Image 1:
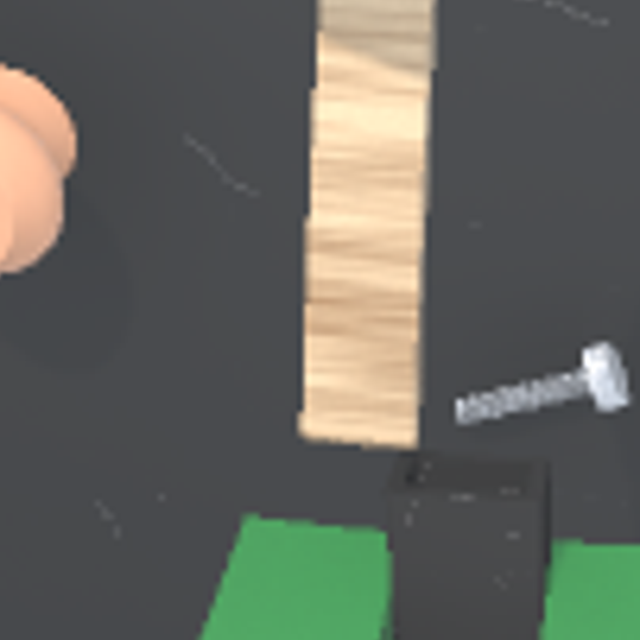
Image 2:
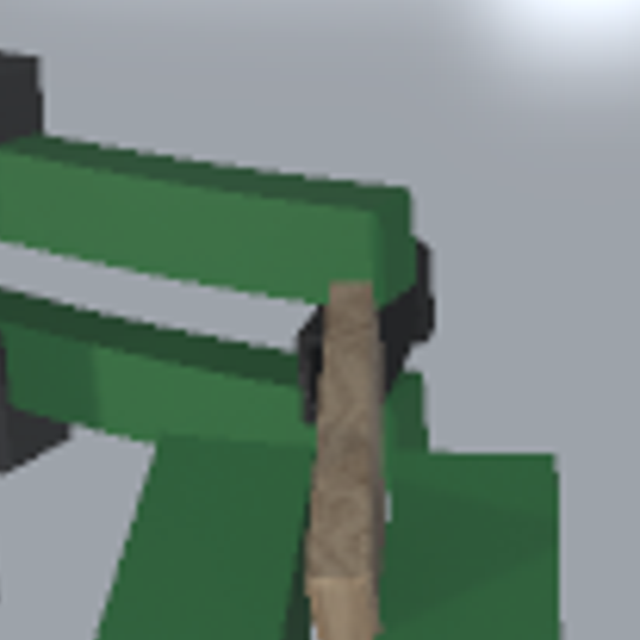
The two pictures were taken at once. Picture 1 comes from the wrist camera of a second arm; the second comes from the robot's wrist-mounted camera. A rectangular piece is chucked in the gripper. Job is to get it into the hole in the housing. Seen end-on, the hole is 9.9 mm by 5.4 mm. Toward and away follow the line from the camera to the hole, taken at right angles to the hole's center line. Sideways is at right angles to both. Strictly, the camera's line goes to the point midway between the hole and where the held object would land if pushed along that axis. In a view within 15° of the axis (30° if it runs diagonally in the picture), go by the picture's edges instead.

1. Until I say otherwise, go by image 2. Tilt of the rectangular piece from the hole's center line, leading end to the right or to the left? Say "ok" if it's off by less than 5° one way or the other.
left

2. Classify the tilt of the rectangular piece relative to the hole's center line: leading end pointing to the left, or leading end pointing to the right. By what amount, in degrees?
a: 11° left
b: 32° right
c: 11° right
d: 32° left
a
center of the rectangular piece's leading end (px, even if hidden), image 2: [355, 316]
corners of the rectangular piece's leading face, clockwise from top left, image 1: [316, 429], [411, 438], [407, 449], [309, 439]
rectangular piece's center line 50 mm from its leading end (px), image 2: [349, 519]

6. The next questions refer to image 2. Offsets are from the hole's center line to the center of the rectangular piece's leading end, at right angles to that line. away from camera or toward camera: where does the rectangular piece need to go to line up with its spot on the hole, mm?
away from camera, 10.0 mm

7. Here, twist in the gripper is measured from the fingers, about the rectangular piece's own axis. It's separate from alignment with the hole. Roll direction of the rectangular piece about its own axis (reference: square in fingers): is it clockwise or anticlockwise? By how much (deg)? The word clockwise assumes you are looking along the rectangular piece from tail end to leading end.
anticlockwise, 5°
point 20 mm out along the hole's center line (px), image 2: [289, 449]
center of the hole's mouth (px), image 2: [333, 382]
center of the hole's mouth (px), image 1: [468, 475]
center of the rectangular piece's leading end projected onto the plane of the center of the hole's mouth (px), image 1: [361, 448]
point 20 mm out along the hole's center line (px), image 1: [461, 264]

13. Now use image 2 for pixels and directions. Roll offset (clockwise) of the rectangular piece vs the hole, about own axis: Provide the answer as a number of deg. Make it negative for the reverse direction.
-4
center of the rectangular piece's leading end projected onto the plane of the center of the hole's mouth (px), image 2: [357, 313]

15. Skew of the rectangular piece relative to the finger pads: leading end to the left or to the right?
left
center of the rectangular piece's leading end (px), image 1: [361, 439]
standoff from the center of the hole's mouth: 0.9 mm
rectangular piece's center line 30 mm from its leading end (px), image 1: [373, 108]
